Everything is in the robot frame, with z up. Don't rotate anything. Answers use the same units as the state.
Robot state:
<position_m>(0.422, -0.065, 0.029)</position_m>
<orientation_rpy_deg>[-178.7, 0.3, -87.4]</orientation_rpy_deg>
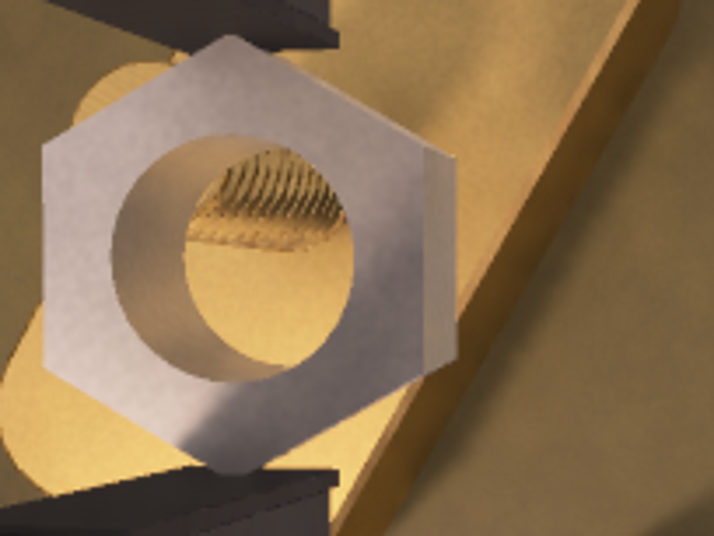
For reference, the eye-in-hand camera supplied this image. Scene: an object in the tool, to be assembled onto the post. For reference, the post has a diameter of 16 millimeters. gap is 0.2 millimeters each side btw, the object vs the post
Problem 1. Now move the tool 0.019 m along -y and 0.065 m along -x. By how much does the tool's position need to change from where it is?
(-0.065, -0.019, 0.000)
